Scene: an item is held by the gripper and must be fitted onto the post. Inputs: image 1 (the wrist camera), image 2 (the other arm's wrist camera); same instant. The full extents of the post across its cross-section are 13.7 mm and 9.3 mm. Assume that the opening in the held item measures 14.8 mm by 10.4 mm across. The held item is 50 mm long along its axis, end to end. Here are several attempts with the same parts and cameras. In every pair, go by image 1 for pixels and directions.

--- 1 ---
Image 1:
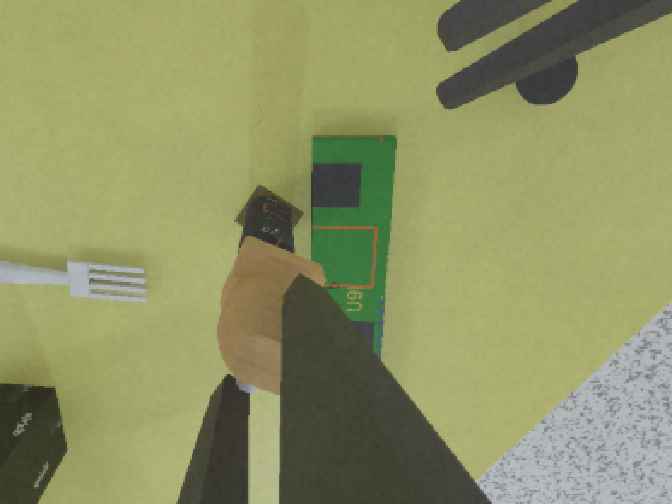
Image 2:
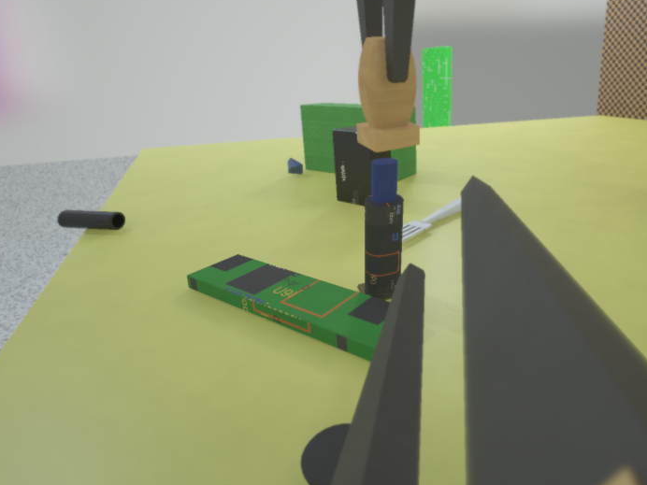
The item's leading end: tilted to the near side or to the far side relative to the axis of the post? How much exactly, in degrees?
near side, 2 degrees

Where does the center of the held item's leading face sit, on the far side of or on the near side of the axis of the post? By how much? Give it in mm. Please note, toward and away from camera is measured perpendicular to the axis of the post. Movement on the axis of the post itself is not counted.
near side, 4 mm

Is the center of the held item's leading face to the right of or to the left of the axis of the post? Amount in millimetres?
right, 2 mm
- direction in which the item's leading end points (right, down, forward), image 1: [0.01, -0.36, 0.93]

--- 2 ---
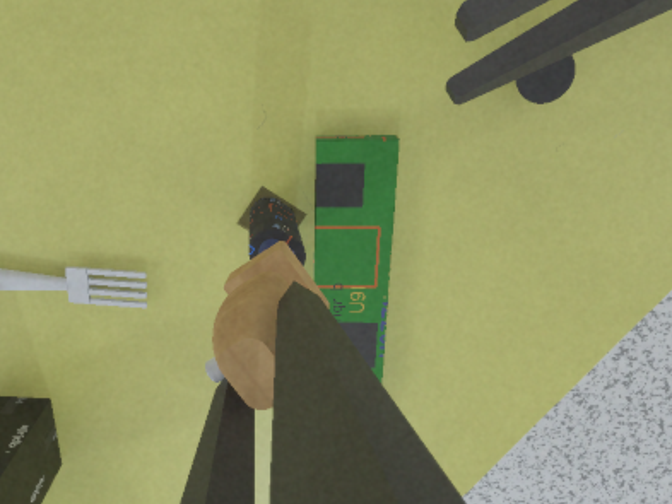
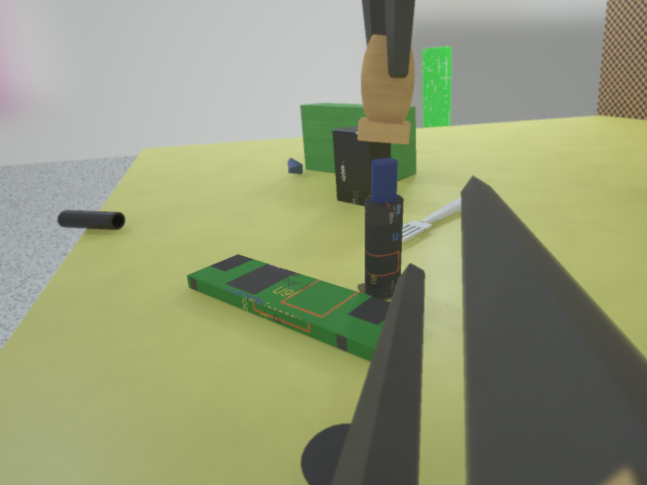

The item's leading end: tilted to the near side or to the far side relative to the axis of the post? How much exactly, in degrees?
near side, 2 degrees

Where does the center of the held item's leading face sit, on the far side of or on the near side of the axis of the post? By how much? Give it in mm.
far side, 1 mm

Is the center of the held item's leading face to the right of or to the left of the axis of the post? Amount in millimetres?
left, 1 mm
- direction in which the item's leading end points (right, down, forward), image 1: [0.12, -0.34, 0.93]
